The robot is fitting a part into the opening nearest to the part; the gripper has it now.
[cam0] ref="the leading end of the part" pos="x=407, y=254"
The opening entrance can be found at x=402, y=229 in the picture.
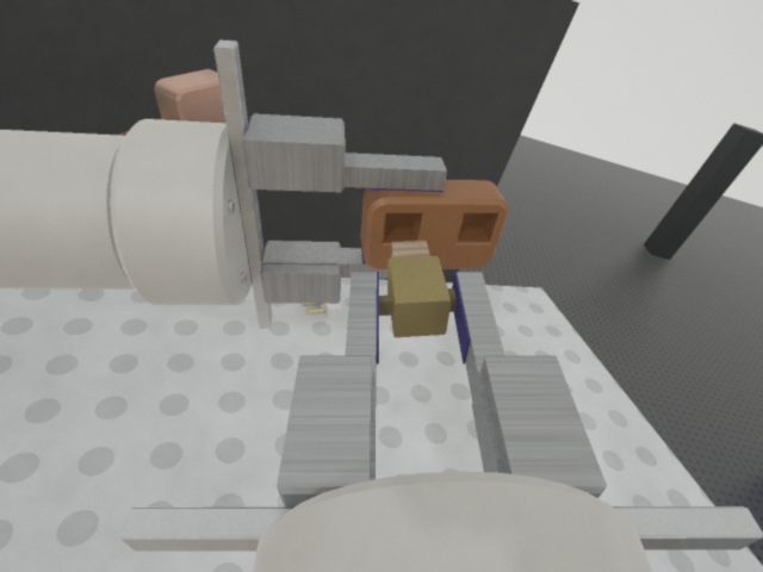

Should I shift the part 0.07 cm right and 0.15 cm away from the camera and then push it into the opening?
Not yet. That move goes the wrong way. Tilt the part's back end 3° right, pivoting on its leading end. Roll it 5° clockwise, as seen from its back end. Shift the part 0.07 cm right and 0.15 cm toward the camera. Then slide it straight in.
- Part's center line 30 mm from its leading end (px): x=419, y=311
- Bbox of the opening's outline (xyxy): [383, 214, 423, 244]
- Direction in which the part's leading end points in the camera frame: [-0.08, -0.68, 0.73]
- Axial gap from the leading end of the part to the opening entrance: 1.39 cm
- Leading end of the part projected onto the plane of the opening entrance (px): x=401, y=232
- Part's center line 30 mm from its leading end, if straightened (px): x=423, y=310
